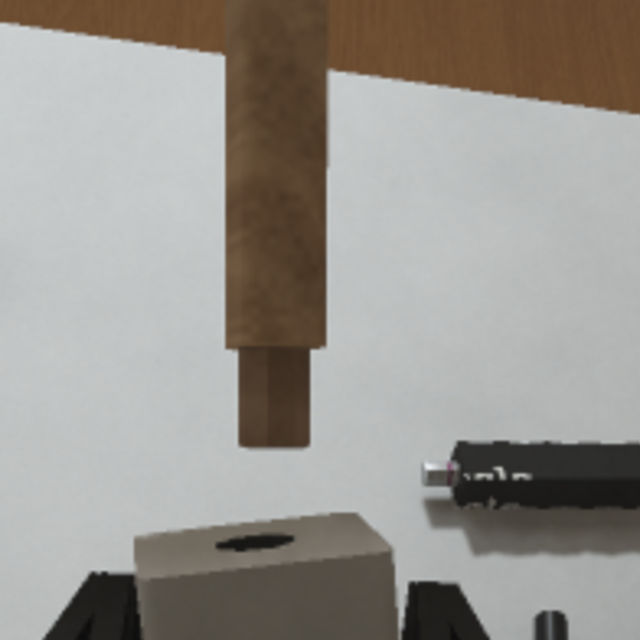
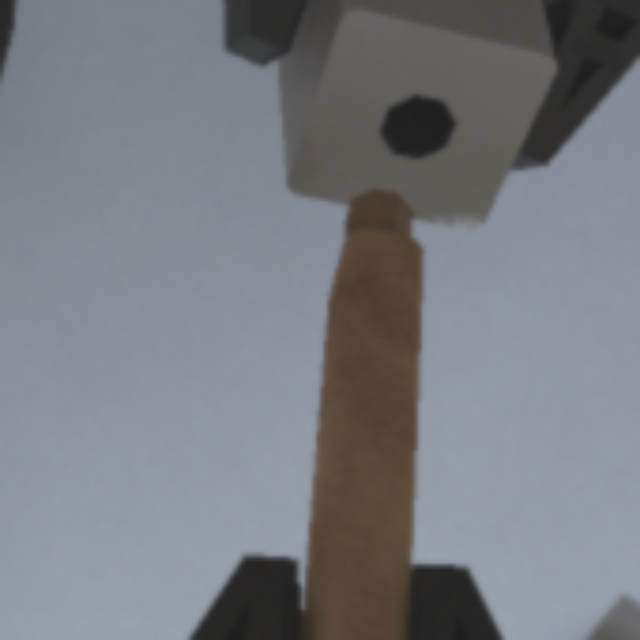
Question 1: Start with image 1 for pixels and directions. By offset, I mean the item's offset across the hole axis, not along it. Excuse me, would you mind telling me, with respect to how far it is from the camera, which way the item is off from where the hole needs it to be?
Too far from the camera
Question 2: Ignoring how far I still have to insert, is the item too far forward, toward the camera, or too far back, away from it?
It's too far back.
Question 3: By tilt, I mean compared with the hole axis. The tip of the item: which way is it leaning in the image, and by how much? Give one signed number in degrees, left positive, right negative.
6°
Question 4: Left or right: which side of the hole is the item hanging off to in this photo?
right
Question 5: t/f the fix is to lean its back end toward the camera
true
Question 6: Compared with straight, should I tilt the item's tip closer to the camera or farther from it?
Farther from the camera.
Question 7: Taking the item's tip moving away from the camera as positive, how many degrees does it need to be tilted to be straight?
5°
